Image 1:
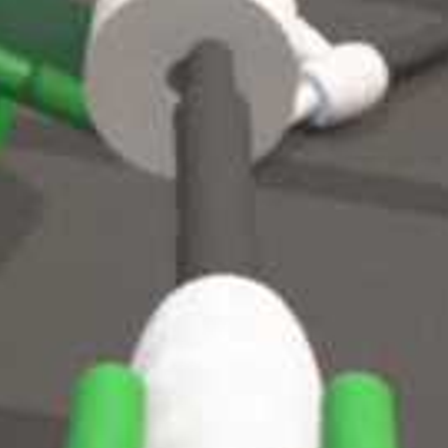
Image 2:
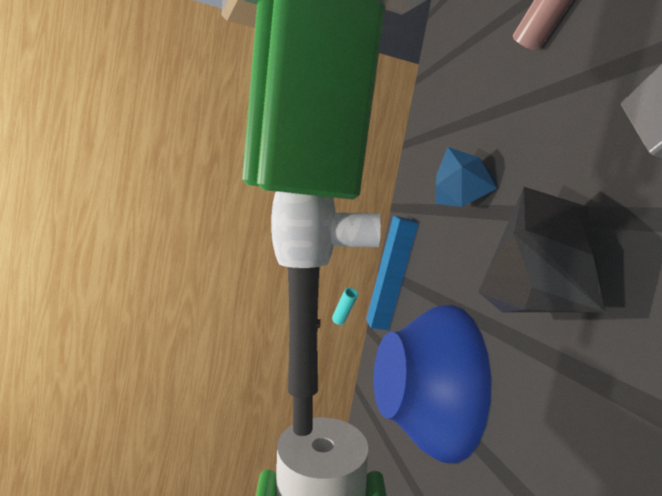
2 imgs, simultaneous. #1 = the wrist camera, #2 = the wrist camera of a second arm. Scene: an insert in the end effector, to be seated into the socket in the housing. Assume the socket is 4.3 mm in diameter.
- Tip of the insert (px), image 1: (209, 59)
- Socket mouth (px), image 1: (191, 81)
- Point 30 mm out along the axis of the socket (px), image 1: (178, 330)
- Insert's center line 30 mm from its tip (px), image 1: (219, 311)
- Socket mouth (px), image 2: (322, 444)
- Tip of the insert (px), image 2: (302, 430)
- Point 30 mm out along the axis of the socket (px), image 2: (327, 297)
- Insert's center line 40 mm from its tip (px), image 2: (304, 223)
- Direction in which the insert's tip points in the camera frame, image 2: [-0.02, 0.99, 0.16]
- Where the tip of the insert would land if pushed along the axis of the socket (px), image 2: (302, 444)
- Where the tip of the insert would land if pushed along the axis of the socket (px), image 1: (210, 39)

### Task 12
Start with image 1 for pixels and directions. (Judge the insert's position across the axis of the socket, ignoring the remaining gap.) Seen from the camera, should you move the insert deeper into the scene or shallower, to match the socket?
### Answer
Deeper

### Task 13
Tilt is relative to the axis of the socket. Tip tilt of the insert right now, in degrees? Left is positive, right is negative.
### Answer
+2°

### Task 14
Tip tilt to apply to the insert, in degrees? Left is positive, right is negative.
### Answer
-2°

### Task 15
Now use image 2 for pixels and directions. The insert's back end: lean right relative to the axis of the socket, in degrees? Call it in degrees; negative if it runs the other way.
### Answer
-1

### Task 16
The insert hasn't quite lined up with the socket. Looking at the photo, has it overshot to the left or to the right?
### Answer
It has overshot to the left.
